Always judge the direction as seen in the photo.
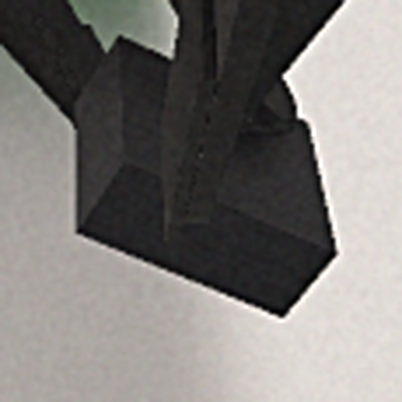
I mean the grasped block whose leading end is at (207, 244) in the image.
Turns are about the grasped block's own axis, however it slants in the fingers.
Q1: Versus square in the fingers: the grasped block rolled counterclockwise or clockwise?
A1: Counterclockwise

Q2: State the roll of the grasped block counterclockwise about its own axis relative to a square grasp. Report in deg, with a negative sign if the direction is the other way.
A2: +17
